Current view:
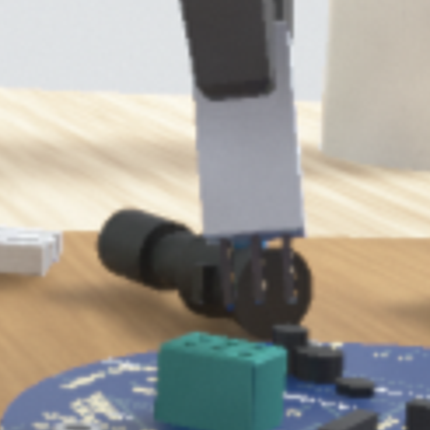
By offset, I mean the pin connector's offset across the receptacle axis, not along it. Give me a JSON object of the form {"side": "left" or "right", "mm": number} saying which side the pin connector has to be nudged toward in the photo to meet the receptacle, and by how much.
{"side": "left", "mm": 3.8}

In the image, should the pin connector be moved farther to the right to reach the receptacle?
No

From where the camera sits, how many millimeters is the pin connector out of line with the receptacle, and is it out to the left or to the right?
3.8 mm, to the right

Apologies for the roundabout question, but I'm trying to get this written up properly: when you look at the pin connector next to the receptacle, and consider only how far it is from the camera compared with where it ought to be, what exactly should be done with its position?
Move it closer to the camera

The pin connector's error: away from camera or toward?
Away from the camera.

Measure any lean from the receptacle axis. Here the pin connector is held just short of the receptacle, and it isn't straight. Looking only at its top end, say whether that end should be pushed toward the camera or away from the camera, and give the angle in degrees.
Toward the camera, 17°

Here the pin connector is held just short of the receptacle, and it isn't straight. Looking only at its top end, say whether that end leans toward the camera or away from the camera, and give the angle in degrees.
Away from the camera, 17°

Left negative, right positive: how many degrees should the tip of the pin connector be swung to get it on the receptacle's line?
-9°
